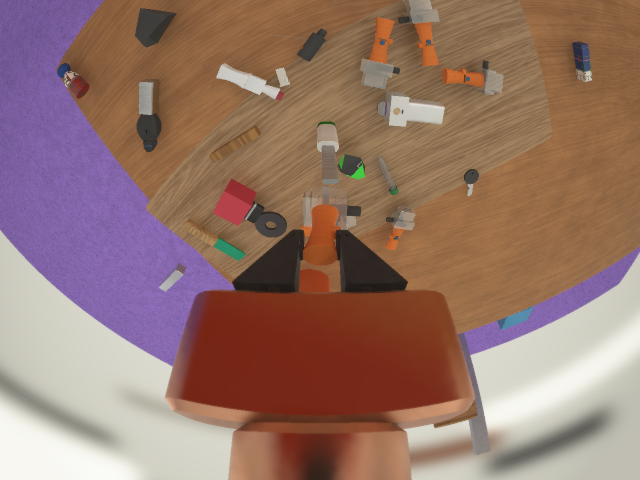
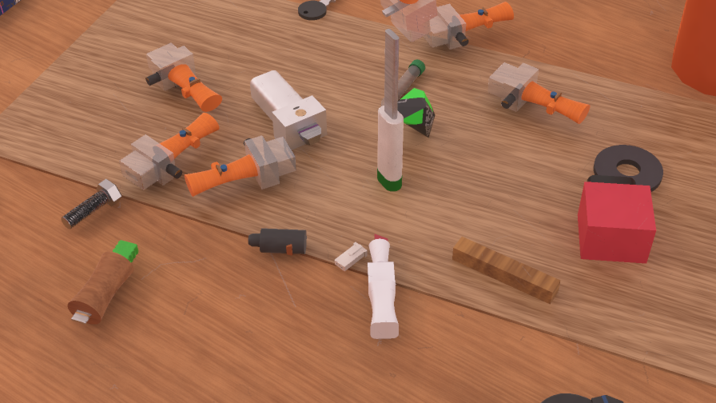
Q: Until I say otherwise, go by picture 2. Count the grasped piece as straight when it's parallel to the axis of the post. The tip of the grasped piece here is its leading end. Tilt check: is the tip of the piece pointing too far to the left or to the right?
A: right
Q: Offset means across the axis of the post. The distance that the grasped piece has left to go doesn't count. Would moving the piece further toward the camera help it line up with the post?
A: Yes
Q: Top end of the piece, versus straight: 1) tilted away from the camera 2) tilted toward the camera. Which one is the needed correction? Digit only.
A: 1
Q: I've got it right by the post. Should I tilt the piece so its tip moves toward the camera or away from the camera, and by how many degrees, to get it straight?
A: Tip toward the camera, 9°
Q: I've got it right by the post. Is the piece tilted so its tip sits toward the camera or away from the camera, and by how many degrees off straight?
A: Tip away from the camera, 9°
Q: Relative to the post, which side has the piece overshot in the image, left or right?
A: Right
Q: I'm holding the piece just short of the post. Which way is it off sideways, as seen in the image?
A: Right.
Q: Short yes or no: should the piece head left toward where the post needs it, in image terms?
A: Yes
